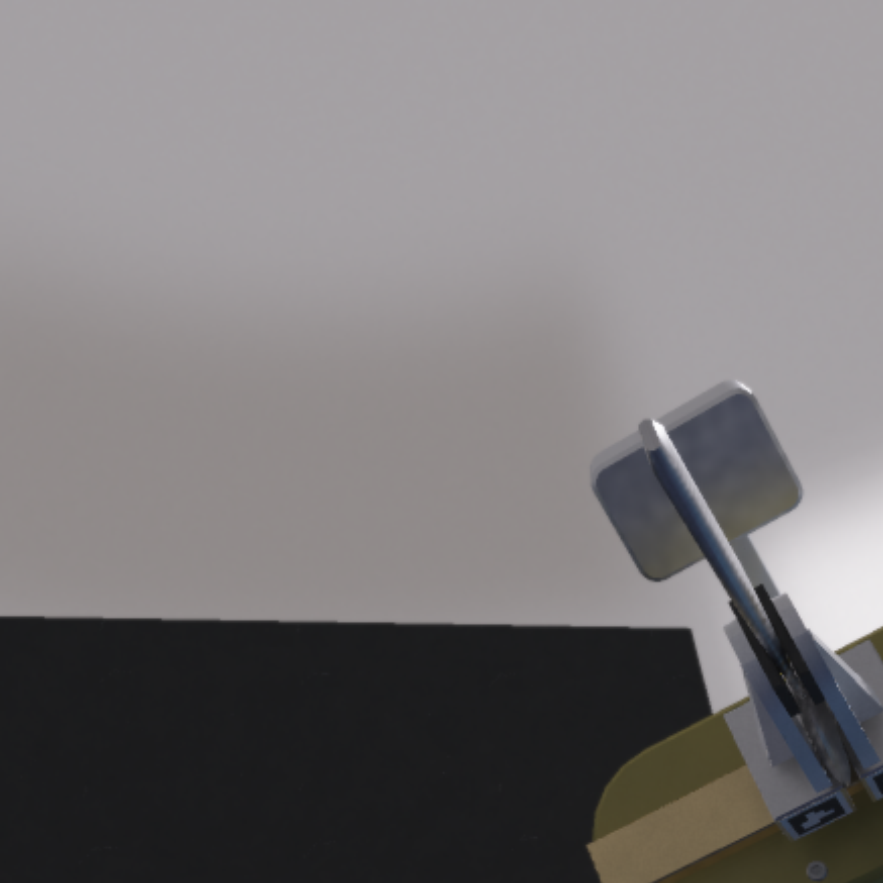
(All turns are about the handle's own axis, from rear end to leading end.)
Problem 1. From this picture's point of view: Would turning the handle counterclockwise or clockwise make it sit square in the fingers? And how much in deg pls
Counterclockwise, 6 deg
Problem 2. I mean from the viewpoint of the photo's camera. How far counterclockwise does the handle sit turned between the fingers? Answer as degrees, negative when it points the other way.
-6
